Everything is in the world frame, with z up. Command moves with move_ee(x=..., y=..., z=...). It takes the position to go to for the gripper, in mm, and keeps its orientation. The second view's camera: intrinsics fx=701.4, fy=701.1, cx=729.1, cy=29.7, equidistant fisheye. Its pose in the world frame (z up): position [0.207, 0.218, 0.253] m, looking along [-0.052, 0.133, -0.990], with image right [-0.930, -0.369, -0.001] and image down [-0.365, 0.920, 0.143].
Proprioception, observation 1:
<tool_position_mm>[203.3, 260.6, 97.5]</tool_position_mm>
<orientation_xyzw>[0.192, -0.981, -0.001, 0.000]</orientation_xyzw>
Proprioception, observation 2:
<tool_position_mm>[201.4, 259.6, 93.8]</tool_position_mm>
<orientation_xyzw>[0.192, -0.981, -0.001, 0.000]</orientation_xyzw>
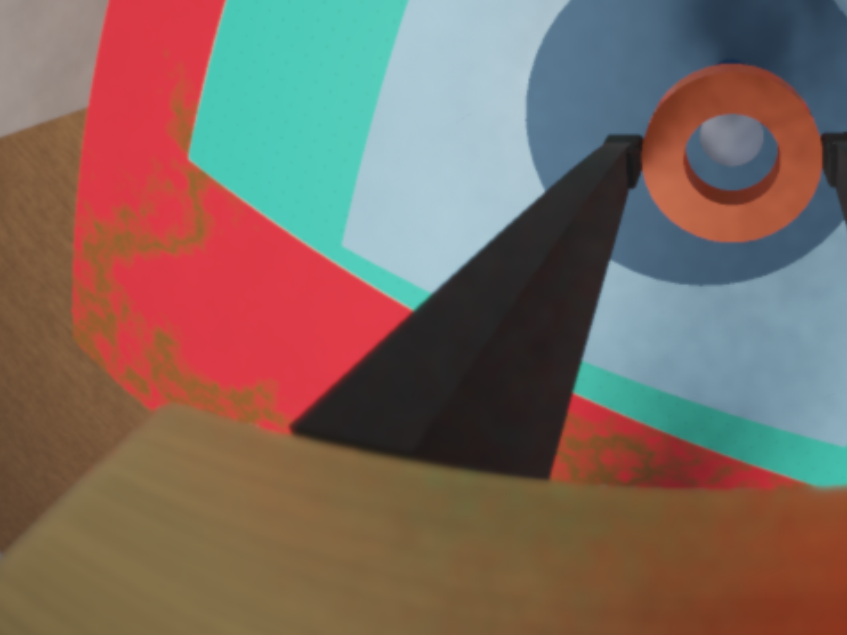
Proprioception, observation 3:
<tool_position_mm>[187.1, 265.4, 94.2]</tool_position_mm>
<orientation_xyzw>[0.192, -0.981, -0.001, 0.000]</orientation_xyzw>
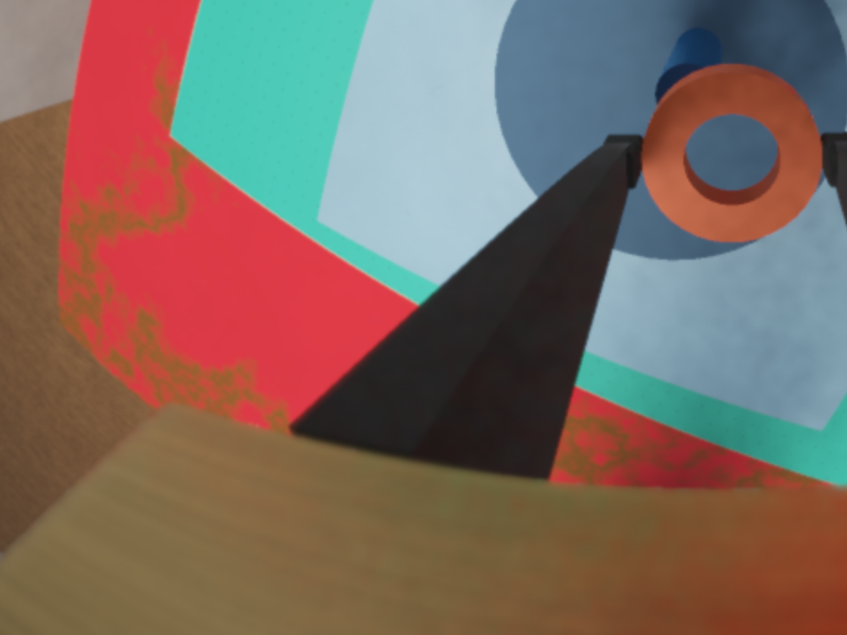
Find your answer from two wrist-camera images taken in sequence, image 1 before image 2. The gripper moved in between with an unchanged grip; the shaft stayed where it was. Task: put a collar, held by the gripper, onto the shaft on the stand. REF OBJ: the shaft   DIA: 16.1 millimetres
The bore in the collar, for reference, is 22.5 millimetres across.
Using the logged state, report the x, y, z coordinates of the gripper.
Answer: [187.1, 265.4, 94.2]
